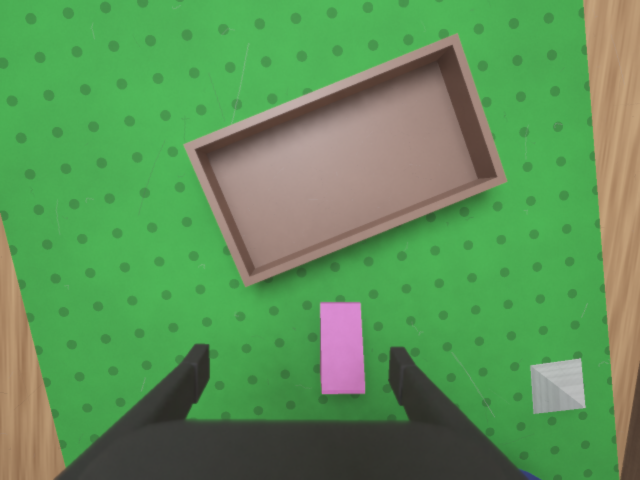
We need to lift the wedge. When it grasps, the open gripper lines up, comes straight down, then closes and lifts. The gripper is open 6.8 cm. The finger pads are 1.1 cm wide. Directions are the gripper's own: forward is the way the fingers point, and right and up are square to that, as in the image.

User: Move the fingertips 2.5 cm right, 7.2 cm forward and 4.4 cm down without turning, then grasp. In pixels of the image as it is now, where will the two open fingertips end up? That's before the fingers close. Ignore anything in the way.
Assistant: (283, 383) and (401, 384)

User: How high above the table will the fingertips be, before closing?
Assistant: 0.6 cm

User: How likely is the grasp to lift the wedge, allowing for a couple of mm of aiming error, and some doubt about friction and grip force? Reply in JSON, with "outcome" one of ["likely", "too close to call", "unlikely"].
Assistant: {"outcome": "too close to call"}

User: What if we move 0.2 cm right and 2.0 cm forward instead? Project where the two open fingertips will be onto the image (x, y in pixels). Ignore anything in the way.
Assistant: (226, 342) and (384, 344)

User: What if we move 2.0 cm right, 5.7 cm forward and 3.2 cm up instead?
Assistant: (276, 255) and (407, 258)
